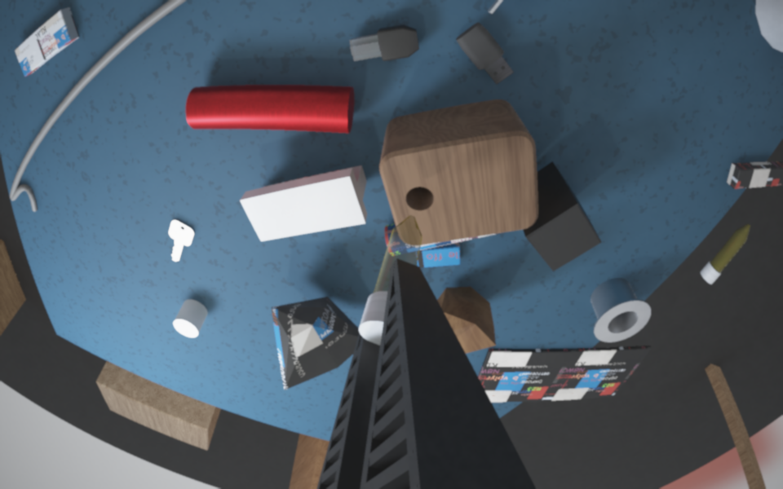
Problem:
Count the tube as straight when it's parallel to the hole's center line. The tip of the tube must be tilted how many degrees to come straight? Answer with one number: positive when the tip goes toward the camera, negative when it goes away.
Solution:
-6°
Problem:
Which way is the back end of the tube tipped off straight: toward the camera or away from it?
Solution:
The back end is tipped away from the camera.
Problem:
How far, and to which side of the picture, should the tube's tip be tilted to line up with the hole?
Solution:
9° to the left
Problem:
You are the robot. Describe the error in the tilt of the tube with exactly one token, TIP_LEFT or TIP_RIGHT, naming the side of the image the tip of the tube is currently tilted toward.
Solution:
TIP_RIGHT
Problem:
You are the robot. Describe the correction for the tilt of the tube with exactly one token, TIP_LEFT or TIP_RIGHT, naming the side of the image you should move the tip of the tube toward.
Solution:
TIP_LEFT
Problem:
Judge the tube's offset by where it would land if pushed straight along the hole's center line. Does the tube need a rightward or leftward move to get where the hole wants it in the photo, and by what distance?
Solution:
Rightward, 3.8 mm
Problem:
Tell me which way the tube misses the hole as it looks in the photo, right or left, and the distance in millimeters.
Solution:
Left, 3.8 millimeters
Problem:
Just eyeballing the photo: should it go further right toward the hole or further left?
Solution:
It should go further right.
